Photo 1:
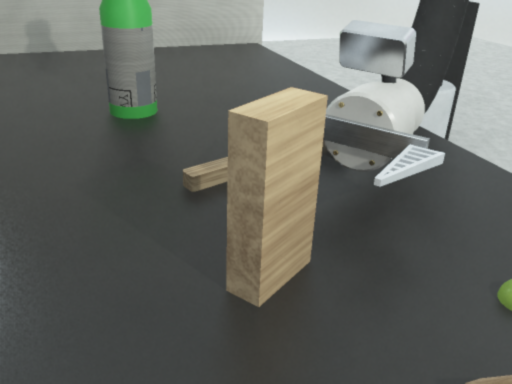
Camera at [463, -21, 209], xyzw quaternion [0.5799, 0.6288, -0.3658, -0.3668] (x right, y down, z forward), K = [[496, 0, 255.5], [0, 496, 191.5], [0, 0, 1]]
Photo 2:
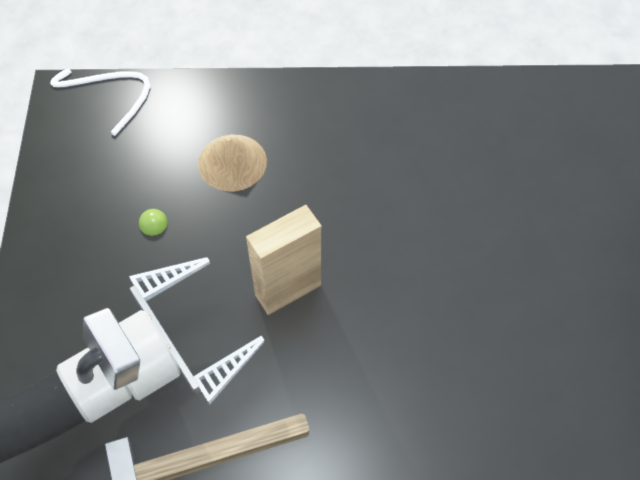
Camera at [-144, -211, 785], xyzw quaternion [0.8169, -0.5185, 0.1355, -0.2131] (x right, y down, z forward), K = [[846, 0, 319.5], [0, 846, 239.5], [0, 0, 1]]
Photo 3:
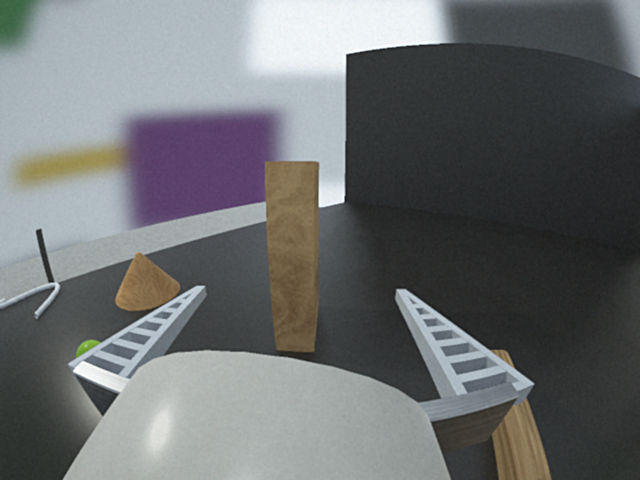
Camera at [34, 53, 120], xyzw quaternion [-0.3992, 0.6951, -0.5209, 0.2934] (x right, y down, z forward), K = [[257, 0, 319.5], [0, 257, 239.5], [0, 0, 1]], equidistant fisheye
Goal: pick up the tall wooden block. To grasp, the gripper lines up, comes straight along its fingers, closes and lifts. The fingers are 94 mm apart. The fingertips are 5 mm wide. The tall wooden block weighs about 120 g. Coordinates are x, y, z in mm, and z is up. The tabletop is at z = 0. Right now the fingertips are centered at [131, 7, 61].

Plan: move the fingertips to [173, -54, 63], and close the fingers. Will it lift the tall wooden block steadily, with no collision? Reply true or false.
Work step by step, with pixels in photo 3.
Open fingertips: [283, 246] and [411, 247]
Their height above the table: 63 mm
Way in: a finger hits the tall wooden block at [275, 270].
Answer: false
